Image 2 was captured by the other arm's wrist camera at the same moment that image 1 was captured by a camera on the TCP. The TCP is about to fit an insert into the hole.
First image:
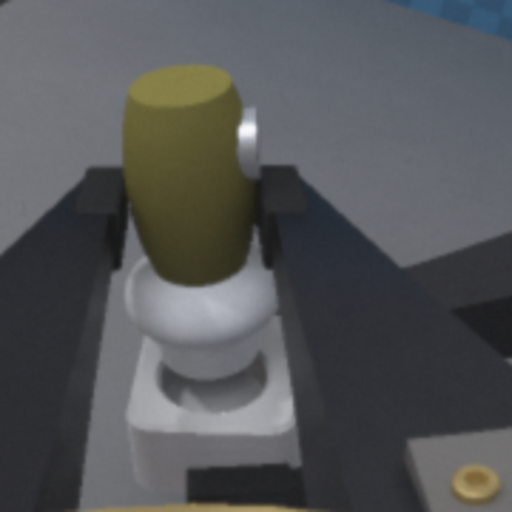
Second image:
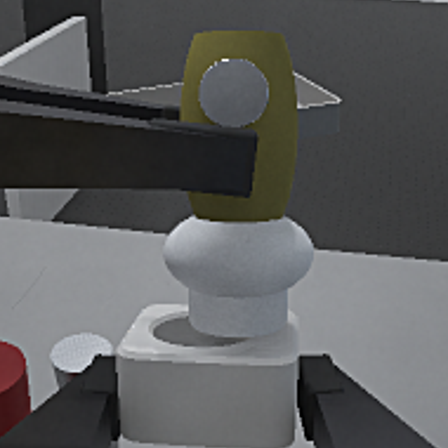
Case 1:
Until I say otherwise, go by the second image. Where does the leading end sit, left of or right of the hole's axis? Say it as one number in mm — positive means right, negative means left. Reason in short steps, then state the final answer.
Leading end at (238, 323), hole at (203, 327)
Gap along the axis ≈ 0.8 mm
Pushed straight in, it lands at (237, 326)
Its miss has a component of 34.5 px right
Scale that way ≈ 4.58 px/mm
Offset = 34.5 / 4.58 = 7.5 mm
Answer: 7.5
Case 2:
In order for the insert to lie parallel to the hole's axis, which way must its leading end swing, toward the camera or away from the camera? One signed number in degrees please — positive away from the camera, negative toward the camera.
3
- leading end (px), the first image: (210, 347)
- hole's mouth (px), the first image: (213, 373)
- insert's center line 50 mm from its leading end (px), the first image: (186, 142)
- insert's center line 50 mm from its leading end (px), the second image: (238, 91)
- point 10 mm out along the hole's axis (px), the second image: (203, 283)
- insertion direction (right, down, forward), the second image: [0.00, 0.98, 0.18]
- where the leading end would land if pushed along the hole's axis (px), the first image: (210, 350)
